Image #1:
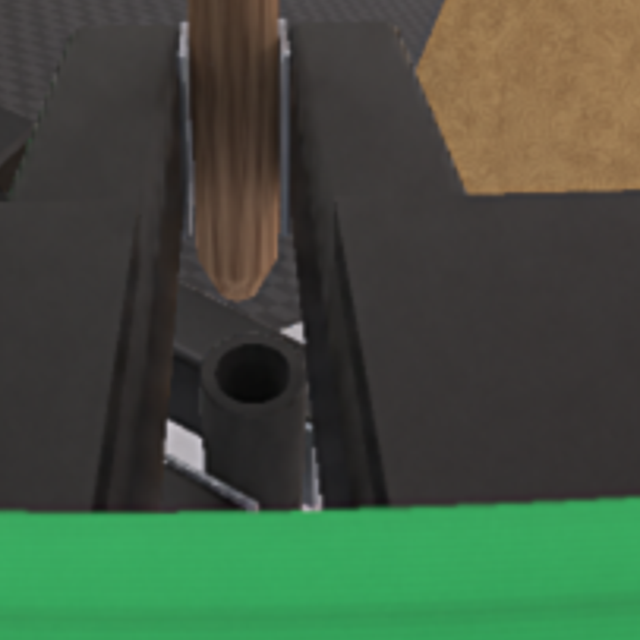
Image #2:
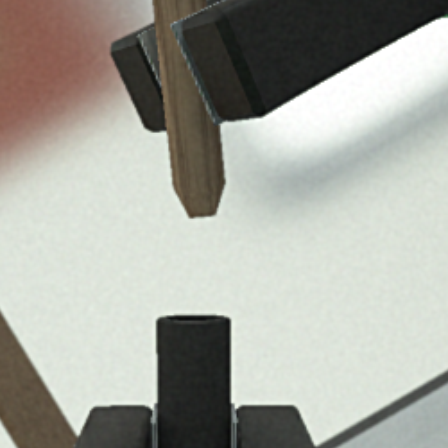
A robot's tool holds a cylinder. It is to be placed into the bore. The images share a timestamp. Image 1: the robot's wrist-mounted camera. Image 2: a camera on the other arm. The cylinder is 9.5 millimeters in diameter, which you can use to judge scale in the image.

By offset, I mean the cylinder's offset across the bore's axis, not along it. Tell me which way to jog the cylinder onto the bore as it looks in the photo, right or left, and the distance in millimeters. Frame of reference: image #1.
Right, 2 millimeters
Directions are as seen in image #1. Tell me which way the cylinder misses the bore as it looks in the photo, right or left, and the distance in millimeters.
Left, 2 millimeters
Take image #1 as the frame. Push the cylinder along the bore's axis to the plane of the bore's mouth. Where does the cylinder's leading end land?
[239, 379]
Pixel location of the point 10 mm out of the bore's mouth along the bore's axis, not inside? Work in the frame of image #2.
[193, 263]
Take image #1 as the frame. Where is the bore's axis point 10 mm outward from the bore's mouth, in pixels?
[252, 324]
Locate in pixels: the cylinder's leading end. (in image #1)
[237, 286]
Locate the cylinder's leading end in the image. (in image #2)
[202, 216]
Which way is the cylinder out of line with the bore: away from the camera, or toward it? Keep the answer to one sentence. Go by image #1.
It is out of line toward the camera.
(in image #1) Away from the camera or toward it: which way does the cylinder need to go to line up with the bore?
away
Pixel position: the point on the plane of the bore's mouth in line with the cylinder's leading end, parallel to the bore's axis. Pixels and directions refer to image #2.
[203, 318]
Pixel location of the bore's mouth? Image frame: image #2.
[193, 317]
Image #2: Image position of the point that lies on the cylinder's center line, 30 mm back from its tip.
[185, 51]
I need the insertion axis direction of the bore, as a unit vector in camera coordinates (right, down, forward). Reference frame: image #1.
[0.04, 0.73, 0.68]
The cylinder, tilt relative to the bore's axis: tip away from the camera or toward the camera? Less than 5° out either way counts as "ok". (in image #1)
toward
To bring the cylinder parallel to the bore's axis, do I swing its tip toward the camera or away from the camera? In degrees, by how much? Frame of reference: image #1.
away, 6°
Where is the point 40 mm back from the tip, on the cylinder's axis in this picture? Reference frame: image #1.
[233, 6]
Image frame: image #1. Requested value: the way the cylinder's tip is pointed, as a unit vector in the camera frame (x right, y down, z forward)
[0.04, 0.80, 0.60]
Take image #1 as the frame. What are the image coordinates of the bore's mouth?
[253, 373]
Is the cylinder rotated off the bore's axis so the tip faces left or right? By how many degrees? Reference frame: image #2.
right, 5°
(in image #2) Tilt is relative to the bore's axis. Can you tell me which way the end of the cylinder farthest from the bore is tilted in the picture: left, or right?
Left
